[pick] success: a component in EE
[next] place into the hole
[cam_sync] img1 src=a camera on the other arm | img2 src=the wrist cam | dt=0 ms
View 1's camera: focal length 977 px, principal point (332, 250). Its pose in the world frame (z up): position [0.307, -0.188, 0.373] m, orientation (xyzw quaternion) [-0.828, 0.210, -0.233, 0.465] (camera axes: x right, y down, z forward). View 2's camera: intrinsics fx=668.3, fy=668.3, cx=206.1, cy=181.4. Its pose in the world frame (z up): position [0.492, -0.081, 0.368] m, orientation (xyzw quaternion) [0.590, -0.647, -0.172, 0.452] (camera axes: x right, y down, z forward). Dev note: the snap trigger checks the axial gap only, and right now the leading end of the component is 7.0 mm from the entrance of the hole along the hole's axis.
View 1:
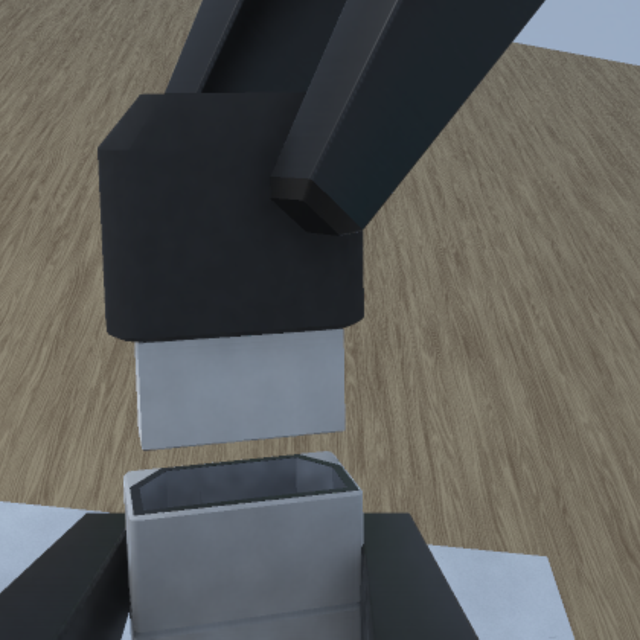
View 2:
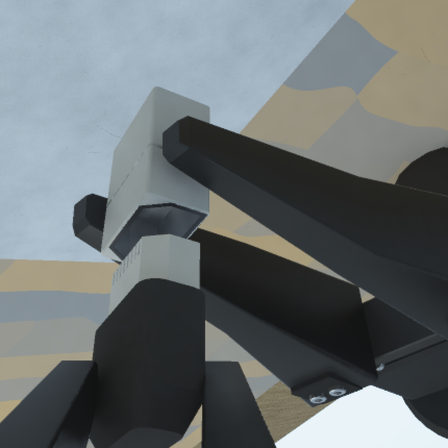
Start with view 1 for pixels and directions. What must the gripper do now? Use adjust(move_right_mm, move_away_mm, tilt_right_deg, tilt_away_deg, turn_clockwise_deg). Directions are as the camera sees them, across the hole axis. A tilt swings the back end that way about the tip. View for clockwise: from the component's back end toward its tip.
adjust(0.0, 0.2, 0, 0, 0)

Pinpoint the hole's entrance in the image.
(239, 480)

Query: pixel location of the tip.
(238, 426)

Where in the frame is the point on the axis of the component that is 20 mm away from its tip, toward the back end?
(233, 264)

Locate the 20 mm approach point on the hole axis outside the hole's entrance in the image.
(235, 321)

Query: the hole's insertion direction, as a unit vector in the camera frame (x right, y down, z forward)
[0.02, 0.99, 0.13]

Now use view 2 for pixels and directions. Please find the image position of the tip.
(151, 262)

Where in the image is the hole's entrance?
(152, 236)

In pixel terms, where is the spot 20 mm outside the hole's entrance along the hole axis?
(147, 314)

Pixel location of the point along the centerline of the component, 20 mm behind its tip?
(146, 345)

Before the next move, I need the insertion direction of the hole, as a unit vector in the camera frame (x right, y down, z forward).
[0.01, -0.77, 0.64]

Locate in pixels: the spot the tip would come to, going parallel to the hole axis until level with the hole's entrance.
(153, 236)

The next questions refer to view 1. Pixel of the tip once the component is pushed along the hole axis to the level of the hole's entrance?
(239, 481)

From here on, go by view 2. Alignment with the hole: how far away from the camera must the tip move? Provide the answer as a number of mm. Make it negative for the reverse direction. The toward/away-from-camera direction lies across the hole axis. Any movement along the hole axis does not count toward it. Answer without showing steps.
-0.1
